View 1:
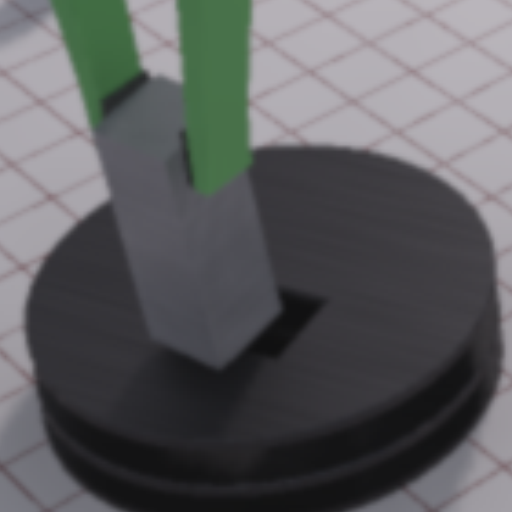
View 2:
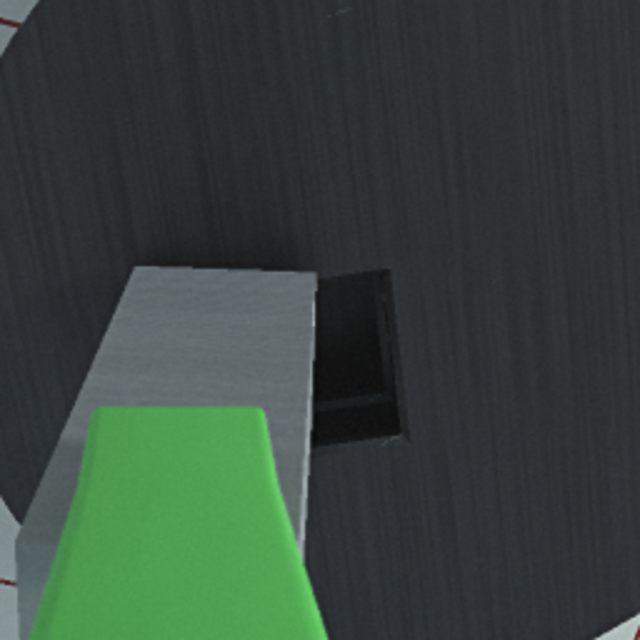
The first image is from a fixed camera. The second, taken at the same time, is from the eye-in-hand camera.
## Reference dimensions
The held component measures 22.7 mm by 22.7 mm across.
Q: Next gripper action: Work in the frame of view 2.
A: Swing the held component's rear end 7 deg right, pivoting on its tip. Twist it 9 deg counterclockwise, as seen from its rear end. Move the held component 10 mm right and 6 mm away from the camera. Then push it straight in.
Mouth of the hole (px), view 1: (260, 317)
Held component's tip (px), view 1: (216, 323)
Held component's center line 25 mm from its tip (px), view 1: (196, 250)
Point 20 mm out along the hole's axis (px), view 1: (251, 254)
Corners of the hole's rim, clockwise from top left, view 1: (246, 279), (324, 300), (275, 356), (195, 334)
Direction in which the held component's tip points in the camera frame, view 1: [0.05, 0.80, 0.60]
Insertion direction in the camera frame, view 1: [0.01, 0.86, 0.51]
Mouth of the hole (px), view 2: (305, 371)
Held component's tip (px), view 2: (224, 353)
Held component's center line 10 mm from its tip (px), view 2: (217, 384)
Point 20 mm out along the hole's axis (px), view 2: (320, 436)
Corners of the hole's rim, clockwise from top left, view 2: (205, 303), (383, 276), (402, 437), (231, 462)
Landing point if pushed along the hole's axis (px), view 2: (223, 341)
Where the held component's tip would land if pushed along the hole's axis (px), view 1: (218, 336)
